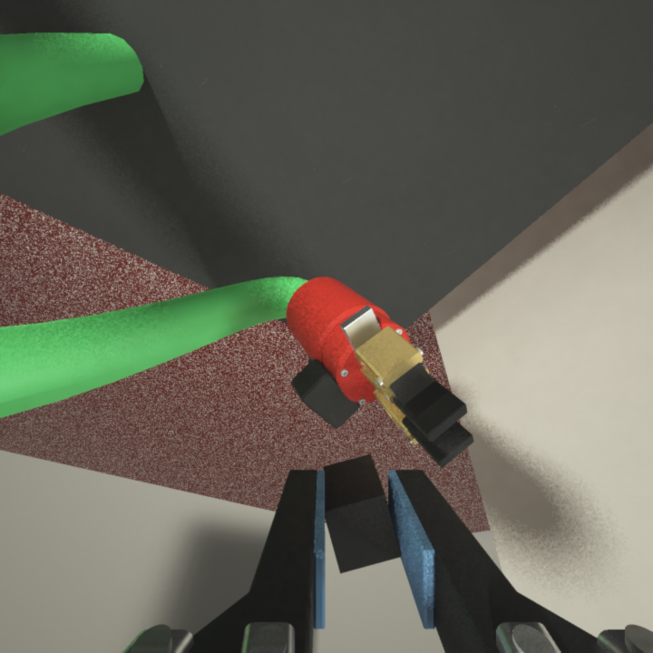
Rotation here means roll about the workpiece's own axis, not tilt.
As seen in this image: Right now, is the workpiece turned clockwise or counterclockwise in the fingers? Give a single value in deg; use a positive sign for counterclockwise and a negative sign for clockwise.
15

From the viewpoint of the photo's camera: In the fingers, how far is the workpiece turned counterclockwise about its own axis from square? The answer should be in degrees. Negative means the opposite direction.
15
